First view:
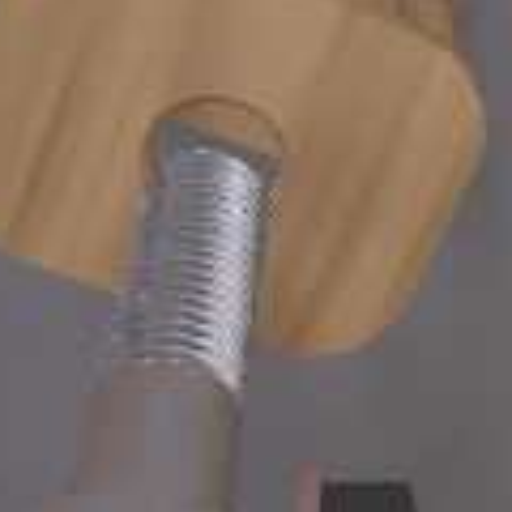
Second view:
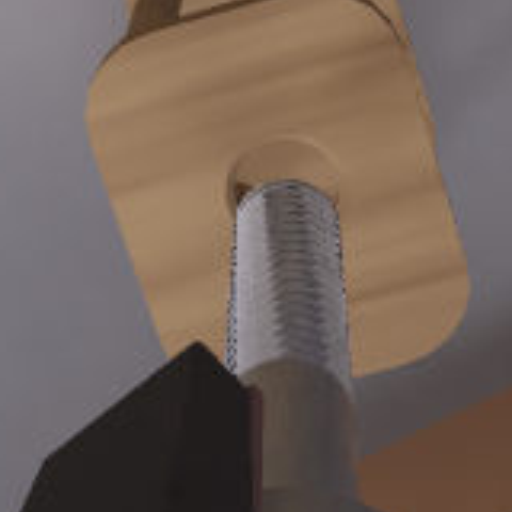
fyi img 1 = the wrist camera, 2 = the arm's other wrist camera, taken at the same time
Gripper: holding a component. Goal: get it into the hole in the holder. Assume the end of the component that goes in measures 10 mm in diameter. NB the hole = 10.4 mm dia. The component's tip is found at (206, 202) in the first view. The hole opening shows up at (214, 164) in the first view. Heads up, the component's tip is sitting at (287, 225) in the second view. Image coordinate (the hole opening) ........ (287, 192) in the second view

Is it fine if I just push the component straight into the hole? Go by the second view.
Yes. It's lined up and straight, so slide it straight in.
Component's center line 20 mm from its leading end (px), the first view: (180, 345)
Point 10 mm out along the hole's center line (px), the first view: (204, 226)
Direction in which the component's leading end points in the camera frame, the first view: [0.01, -0.51, 0.86]
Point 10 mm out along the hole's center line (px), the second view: (286, 243)
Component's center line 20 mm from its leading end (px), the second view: (287, 350)
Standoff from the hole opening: 6.4 mm
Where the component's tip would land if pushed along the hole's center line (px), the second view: (287, 193)
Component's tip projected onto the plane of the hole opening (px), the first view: (213, 163)

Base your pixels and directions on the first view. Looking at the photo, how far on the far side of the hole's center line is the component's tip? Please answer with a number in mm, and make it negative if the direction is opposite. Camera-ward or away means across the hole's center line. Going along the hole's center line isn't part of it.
0.0

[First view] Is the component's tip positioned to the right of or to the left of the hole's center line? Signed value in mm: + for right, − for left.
-0.1
